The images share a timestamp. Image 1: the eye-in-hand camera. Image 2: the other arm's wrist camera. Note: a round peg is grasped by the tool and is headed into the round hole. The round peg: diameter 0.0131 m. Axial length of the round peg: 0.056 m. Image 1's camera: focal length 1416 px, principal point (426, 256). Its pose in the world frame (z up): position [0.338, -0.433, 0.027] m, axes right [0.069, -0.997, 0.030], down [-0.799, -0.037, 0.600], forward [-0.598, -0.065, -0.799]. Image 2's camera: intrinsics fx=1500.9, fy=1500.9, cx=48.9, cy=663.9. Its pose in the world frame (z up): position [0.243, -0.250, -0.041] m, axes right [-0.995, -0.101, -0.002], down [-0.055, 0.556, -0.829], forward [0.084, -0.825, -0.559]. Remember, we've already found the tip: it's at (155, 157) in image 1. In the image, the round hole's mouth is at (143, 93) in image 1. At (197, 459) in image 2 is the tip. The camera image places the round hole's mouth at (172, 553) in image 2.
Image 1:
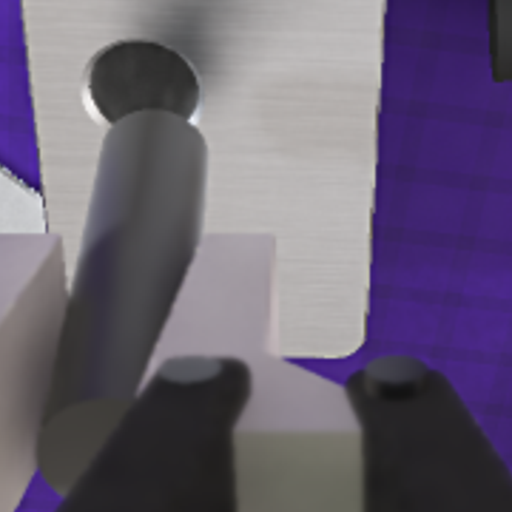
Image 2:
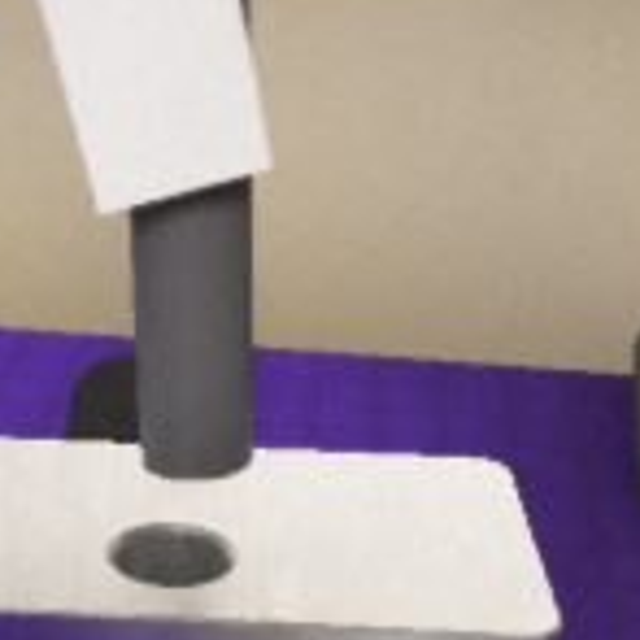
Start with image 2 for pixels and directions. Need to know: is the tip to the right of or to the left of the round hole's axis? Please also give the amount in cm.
0.23 cm right
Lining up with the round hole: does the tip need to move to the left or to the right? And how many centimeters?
0.23 cm left
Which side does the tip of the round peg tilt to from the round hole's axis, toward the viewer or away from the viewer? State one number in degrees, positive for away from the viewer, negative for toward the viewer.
-3
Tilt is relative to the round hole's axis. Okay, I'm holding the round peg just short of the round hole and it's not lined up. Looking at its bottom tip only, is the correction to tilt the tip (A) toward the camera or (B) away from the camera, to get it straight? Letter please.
B
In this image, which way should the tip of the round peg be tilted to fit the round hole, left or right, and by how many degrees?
Left, 5 degrees
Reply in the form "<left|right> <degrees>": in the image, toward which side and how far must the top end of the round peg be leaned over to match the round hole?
right 5
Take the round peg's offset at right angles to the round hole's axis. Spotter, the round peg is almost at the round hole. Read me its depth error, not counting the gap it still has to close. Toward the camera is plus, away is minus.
-2.8 mm
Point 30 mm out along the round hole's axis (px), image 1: (107, 231)
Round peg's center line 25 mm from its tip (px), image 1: (138, 269)
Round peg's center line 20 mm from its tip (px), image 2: (192, 290)
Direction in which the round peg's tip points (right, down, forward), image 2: [0.07, 0.86, 0.50]
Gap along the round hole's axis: 1.13 cm
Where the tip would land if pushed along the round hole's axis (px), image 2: (192, 543)
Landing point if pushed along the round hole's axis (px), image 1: (166, 109)
